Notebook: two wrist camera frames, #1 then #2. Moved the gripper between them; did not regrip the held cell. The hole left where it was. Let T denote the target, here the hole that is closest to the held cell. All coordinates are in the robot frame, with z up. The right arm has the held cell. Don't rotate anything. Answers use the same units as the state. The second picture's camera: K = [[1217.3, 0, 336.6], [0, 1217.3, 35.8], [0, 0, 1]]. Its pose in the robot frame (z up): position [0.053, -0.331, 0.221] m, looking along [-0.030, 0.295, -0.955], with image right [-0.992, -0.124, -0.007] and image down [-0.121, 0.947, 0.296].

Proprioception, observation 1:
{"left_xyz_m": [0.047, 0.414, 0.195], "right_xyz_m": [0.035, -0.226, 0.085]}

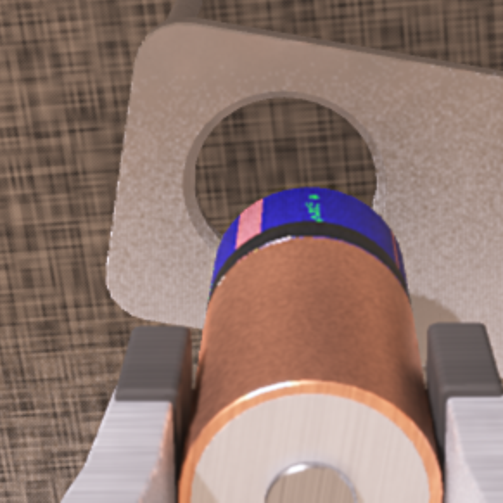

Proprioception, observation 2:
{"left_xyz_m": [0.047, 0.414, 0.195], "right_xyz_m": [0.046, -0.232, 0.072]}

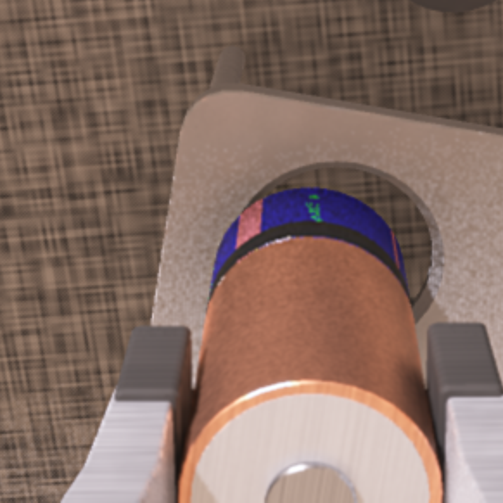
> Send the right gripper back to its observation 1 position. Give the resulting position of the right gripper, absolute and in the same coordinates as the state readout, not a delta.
[0.035, -0.226, 0.085]

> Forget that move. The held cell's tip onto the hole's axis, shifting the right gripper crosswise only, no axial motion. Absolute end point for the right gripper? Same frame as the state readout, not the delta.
[0.042, -0.235, 0.072]

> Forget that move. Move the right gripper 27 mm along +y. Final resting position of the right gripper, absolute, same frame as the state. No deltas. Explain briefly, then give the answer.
Now at [0.046, -0.232, 0.072]
Move by [0.000, 0.027, 0.000]
x: 0.046 + 0.000 = 0.046
y: -0.232 + 0.027 = -0.205
z: 0.072 + 0.000 = 0.072
So: [0.046, -0.205, 0.072]
